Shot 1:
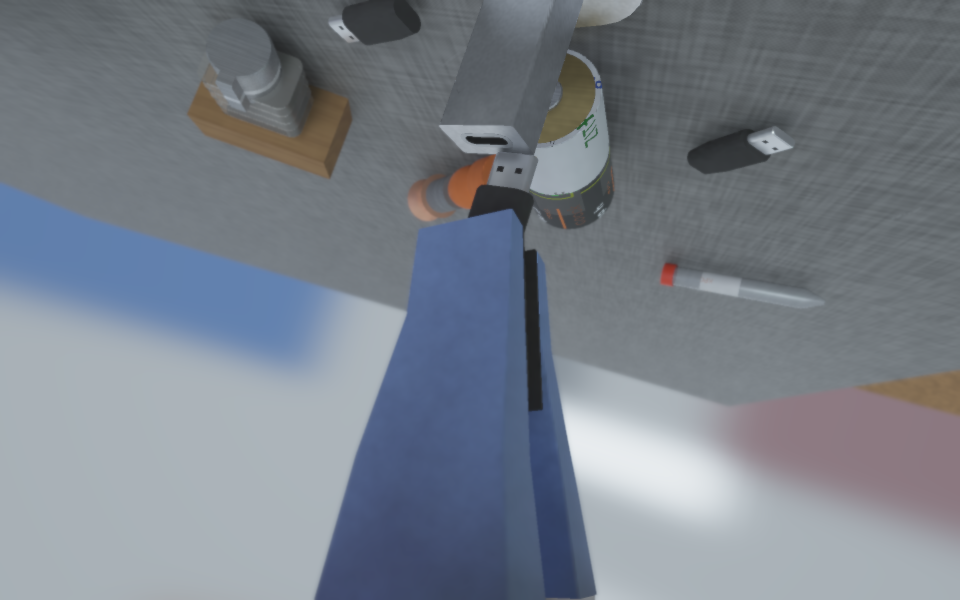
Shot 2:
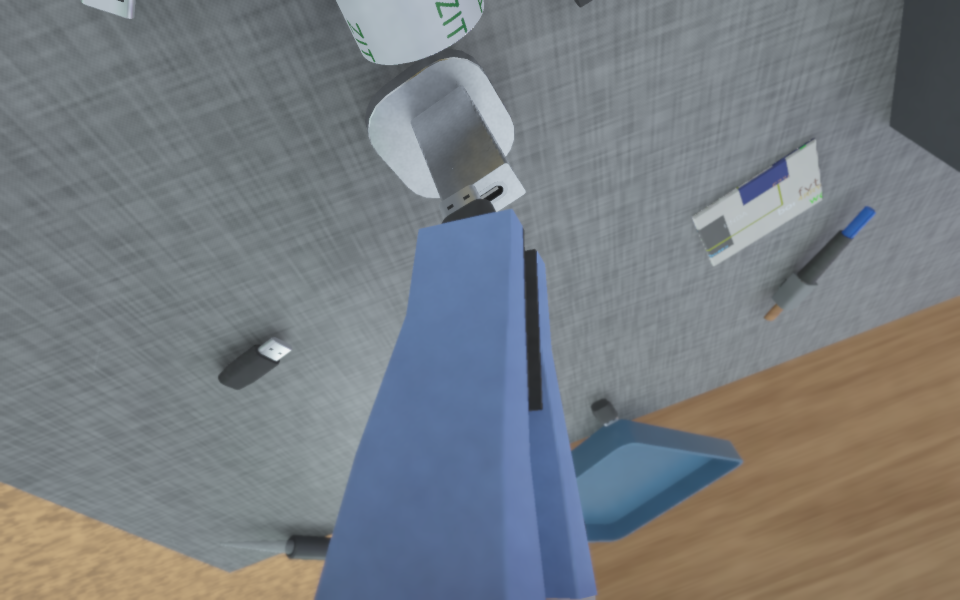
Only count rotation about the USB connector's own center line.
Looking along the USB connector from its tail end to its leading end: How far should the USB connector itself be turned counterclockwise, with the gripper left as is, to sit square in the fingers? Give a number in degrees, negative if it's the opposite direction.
0
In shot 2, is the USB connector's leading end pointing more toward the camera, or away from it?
Away
